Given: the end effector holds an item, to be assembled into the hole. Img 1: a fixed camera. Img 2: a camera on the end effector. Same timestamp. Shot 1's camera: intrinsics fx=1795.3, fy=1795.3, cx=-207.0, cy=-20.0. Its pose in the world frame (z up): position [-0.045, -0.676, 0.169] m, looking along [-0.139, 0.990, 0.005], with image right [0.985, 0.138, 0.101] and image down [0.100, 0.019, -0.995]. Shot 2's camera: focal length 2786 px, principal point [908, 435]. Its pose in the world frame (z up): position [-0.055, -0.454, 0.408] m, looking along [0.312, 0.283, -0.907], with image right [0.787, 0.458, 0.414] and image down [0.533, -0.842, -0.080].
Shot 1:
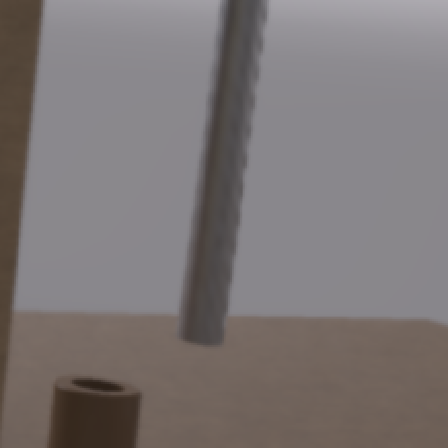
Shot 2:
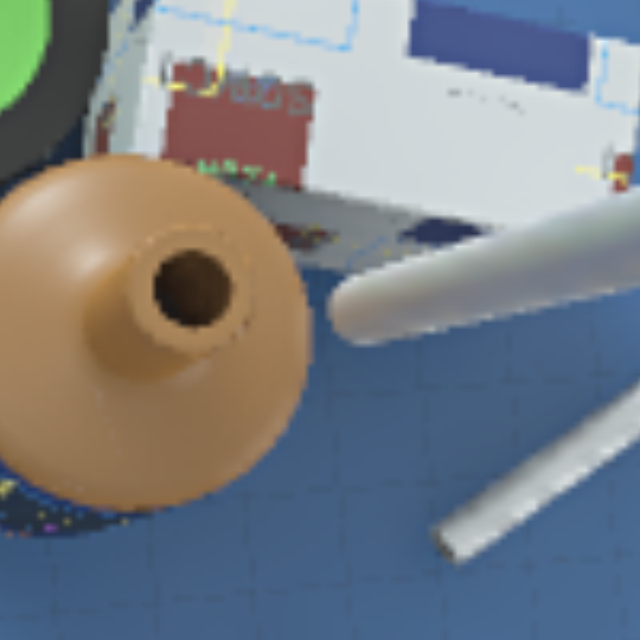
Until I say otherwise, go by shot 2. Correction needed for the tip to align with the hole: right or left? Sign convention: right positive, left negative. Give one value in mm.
-16

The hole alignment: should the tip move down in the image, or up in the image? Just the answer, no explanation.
up

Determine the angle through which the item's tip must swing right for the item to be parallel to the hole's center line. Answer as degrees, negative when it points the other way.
-0.3

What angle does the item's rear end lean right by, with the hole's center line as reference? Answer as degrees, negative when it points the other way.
-0.3

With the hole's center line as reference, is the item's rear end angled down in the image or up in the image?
down

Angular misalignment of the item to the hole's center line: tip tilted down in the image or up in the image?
up
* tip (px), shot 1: [199, 339]
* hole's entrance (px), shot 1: [98, 385]
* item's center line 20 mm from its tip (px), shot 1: [216, 214]
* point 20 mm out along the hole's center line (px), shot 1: [110, 256]
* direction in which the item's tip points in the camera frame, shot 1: [-0.12, 0.99, 0.05]
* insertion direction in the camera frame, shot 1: [-0.10, 0.99, -0.01]
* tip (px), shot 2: [363, 310]
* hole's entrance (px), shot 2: [193, 289]
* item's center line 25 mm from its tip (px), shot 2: [423, 294]
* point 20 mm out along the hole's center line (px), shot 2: [229, 263]
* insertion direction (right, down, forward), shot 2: [-0.41, 0.08, 0.91]
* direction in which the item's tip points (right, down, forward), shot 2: [-0.41, 0.02, 0.91]
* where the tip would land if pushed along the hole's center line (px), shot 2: [346, 319]
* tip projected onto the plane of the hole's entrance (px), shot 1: [194, 389]

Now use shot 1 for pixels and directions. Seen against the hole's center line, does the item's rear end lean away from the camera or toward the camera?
toward

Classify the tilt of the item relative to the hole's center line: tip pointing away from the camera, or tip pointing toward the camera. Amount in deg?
away, 3.1 degrees
